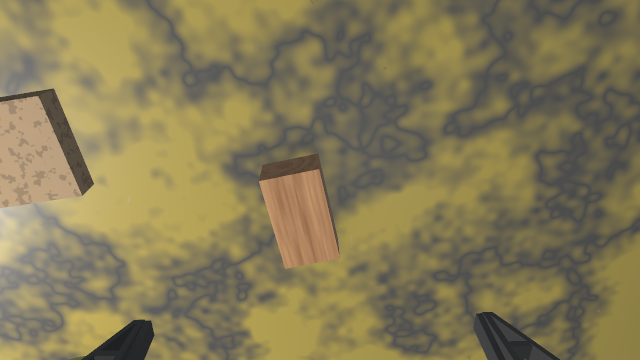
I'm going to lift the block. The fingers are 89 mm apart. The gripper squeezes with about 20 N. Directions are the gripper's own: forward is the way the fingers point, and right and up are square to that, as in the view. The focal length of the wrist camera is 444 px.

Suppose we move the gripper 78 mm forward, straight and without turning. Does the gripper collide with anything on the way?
No

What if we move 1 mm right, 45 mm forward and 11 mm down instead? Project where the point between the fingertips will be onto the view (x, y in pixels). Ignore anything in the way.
[316, 258]

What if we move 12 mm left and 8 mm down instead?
[273, 344]

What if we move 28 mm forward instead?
[313, 262]

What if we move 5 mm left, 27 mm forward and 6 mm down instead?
[299, 280]

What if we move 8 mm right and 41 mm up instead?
[344, 193]

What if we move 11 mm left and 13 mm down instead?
[276, 358]

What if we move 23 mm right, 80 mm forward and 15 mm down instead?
[364, 219]
